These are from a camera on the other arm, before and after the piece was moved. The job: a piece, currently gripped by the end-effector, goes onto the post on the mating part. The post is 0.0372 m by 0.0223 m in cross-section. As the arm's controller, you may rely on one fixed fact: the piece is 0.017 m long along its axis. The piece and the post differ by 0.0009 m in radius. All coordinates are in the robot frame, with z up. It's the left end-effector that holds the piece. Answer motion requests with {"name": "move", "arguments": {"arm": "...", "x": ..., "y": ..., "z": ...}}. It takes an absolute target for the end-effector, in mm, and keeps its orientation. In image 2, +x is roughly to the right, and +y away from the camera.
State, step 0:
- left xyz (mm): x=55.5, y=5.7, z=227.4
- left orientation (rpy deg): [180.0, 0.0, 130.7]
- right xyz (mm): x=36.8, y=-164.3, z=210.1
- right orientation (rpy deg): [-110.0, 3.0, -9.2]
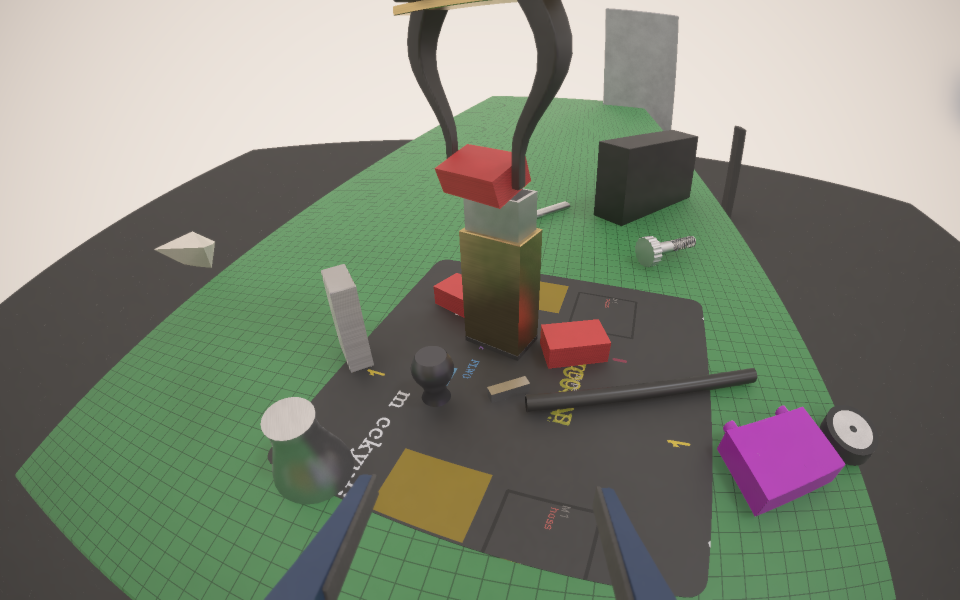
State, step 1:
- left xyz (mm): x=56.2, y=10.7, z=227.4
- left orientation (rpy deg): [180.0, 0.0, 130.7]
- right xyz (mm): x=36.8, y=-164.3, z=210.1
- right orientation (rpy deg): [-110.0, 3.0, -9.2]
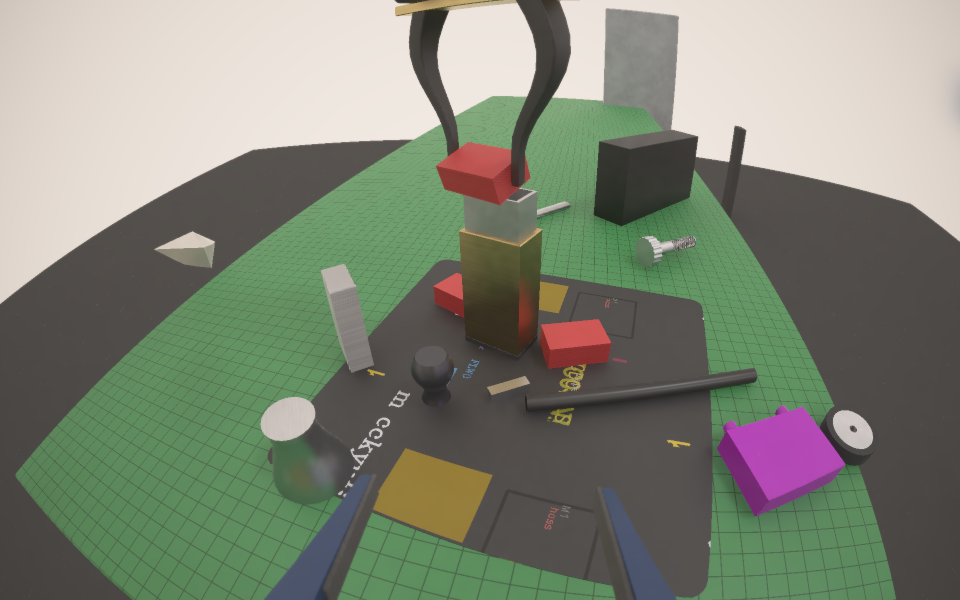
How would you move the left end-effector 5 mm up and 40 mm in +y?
{"name": "move", "arguments": {"arm": "left", "x": 56.2, "y": 50.7, "z": 232.4}}

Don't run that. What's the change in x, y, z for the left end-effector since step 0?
x=0.7, y=5.0, z=0.0
